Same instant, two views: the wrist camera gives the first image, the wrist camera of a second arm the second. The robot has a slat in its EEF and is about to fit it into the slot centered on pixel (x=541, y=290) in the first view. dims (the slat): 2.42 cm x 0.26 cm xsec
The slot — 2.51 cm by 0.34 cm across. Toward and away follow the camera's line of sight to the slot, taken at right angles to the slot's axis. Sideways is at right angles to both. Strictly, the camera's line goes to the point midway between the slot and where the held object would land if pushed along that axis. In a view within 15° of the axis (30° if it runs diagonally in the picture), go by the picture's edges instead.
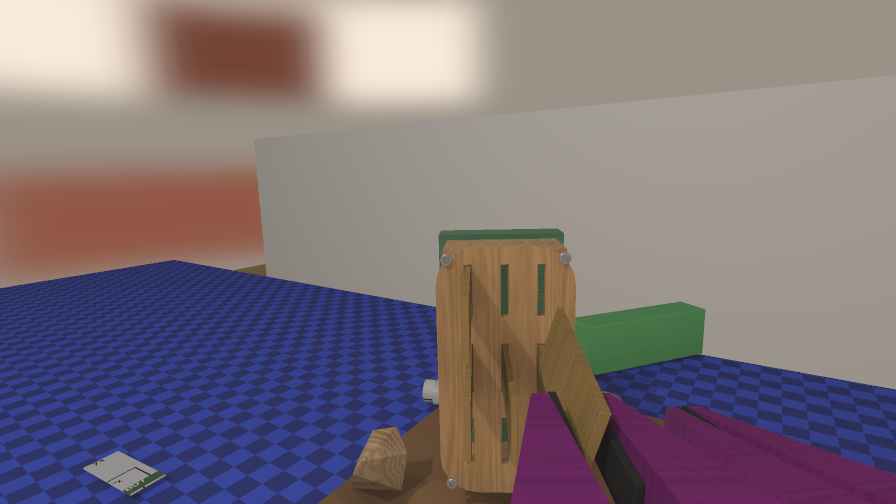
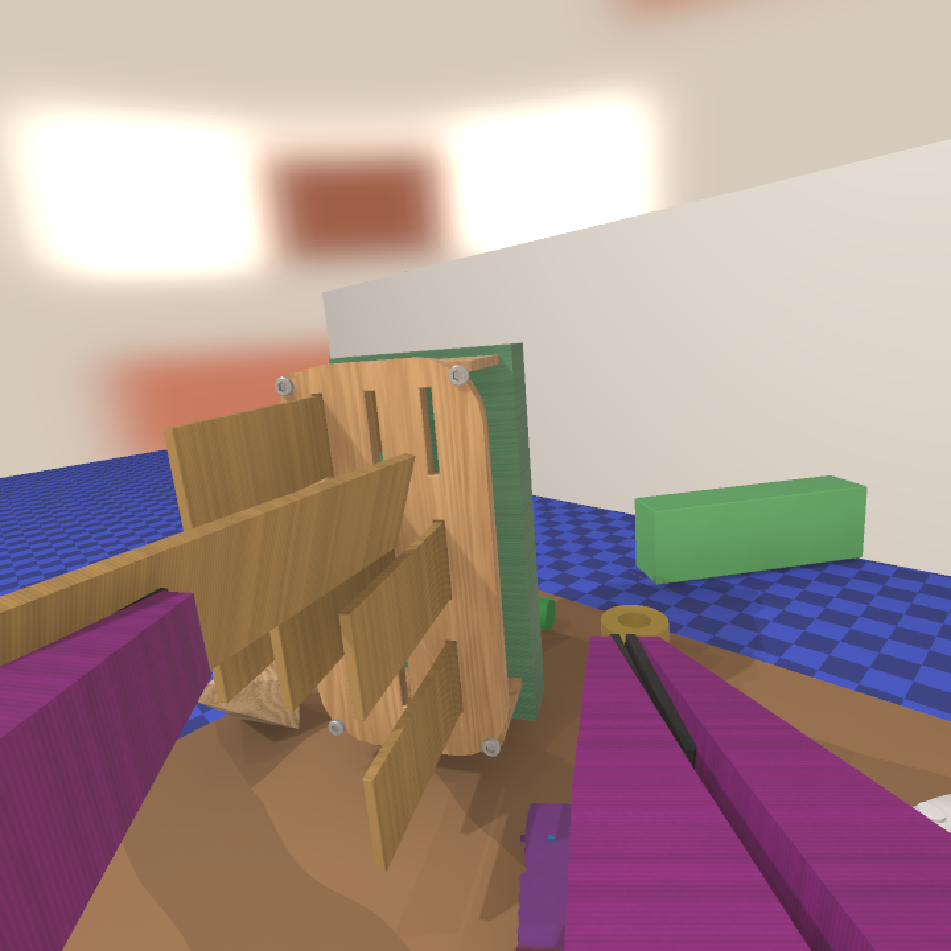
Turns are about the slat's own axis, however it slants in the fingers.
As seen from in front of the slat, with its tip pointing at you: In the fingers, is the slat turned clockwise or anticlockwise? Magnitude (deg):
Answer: 16 degrees anticlockwise
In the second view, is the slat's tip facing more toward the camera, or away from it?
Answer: away
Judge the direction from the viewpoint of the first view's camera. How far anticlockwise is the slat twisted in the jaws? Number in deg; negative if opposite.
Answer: -16
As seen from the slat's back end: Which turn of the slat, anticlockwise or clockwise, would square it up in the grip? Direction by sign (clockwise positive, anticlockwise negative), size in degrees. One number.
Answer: -16
